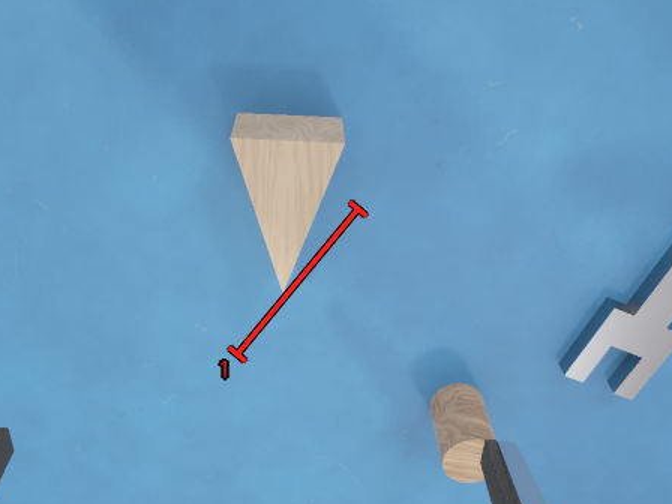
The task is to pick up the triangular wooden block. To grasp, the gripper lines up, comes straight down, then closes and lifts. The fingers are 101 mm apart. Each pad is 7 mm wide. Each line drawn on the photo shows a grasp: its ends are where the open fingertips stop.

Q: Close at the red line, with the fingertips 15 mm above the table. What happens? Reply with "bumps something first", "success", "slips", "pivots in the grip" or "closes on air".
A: closes on air
